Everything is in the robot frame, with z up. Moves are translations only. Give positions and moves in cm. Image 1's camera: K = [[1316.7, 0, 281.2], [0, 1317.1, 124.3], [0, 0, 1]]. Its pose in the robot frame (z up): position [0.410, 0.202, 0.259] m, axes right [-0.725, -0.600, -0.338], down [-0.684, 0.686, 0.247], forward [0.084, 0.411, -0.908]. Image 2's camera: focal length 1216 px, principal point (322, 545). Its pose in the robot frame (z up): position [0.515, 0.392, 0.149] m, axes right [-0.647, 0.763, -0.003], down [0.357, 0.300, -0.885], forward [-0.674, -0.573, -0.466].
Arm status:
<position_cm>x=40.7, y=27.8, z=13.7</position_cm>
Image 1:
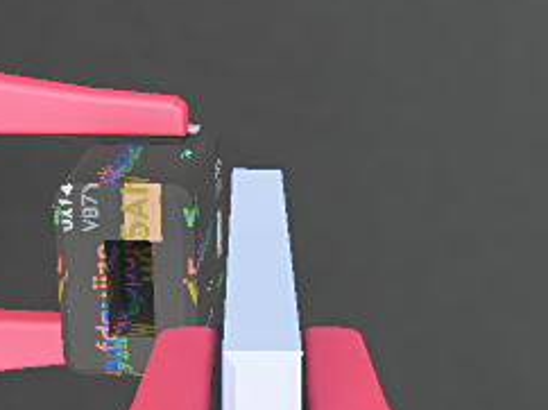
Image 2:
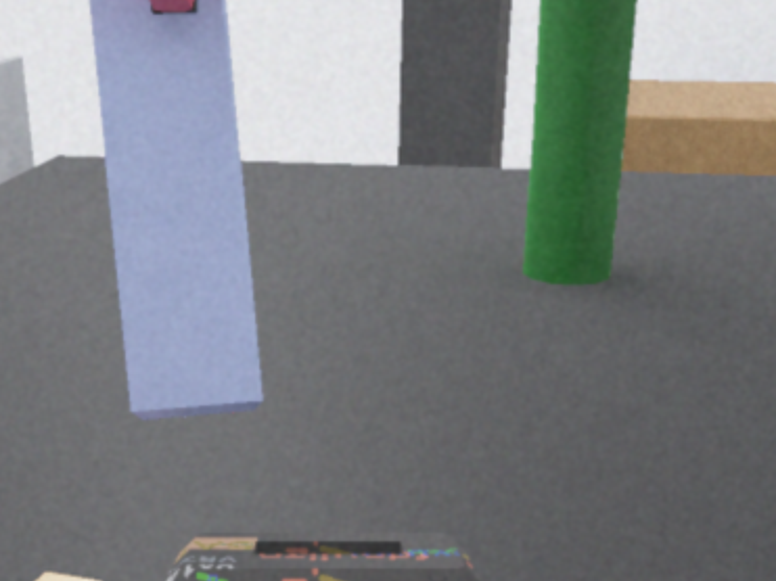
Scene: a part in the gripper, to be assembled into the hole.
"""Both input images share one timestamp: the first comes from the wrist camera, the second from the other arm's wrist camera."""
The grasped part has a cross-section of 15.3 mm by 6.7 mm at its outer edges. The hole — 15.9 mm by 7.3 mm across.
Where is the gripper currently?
x=40.7, y=27.8, z=13.7

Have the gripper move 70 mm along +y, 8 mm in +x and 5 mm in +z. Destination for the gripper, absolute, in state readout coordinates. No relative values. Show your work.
Now at x=40.7, y=27.8, z=13.7
Move by x=0.8, y=7.0, z=0.5
x: 40.7 + 0.8 = 41.5
y: 27.8 + 7.0 = 34.8
z: 13.7 + 0.5 = 14.2
Answer: x=41.5, y=34.8, z=14.2
